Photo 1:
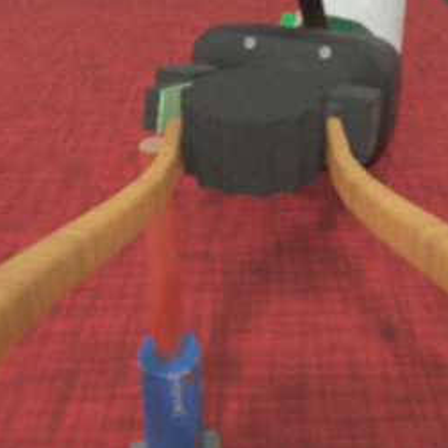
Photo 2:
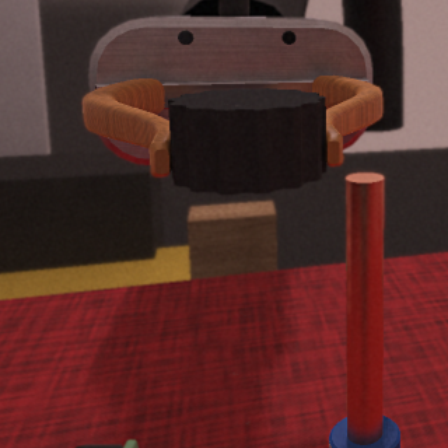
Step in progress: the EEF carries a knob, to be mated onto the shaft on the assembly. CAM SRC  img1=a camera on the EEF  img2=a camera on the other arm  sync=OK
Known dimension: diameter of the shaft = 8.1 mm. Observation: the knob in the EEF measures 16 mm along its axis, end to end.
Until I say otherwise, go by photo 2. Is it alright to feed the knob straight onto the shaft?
Not yet. Move the knob 23.6 mm to the right and 5.5 mm toward the viewer. Then guide it straight on.
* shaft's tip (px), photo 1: [156, 144]
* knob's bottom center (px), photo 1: [253, 159]
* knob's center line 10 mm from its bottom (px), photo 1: [253, 118]
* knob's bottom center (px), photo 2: [251, 173]
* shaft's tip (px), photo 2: [365, 177]
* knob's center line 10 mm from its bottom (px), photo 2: [250, 127]
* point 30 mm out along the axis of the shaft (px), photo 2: [365, 34]
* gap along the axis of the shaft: 0.2 mm
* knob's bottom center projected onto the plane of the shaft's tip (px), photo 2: [251, 174]
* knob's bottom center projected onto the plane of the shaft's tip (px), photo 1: [253, 160]
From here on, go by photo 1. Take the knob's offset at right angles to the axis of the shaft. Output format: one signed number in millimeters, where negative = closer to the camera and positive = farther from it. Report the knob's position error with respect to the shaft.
-10.2
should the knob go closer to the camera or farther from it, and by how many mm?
farther from the camera, 10.2 mm
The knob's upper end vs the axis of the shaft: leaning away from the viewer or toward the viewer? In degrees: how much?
0.0 degrees
